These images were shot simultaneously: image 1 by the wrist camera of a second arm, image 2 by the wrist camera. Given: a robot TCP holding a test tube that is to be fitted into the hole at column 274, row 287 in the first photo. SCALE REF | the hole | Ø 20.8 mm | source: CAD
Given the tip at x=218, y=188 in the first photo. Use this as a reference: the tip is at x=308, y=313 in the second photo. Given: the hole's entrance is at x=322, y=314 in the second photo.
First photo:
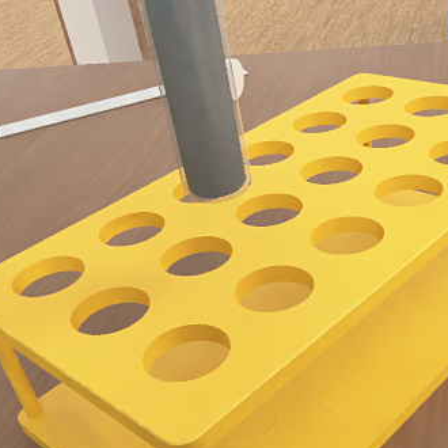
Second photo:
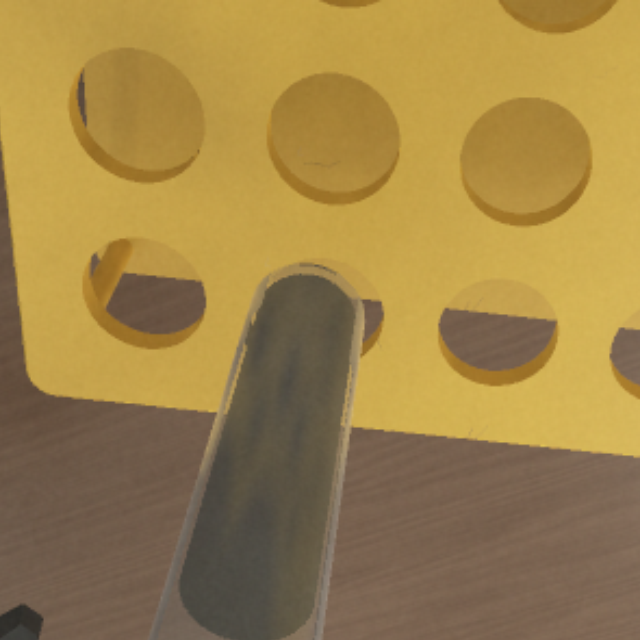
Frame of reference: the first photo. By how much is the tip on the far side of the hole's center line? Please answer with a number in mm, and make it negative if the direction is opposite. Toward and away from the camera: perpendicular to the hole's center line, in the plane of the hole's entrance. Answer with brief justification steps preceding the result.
The first photo: tip at x=218, y=188, hole at x=274, y=287
The second photo: tip at x=308, y=313, hole at x=322, y=314
Let g be the gap along the axis, d the offset away from the first photo's camera, and s the offset to the right in the first photo
s ≈ -9.1 mm
In the first photo it looks 26.1 mm out along the axis: 0.83 g + 0.56 d + 0.02 s = 26.1
In the second photo it looks 0.2 mm out along the axis: 0.48 g - 0.73 d + 0.48 s = 0.2
Solving: g = 24.9 mm, d = 10.1 mm
Answer: 10.1
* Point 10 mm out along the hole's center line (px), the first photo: x=268, y=254
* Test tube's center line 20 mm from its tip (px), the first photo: x=201, y=108
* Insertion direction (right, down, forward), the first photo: [0.13, 0.78, 0.61]
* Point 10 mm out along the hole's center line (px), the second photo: x=317, y=343
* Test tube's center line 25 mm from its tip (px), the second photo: x=288, y=403
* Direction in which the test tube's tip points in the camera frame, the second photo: [0.01, -0.61, 0.79]
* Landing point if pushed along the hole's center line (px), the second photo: x=323, y=240
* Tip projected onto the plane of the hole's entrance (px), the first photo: x=236, y=273
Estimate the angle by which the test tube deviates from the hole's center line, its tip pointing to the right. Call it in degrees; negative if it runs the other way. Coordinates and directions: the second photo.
0
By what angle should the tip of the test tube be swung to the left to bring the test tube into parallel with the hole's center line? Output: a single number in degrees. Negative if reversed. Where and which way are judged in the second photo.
0
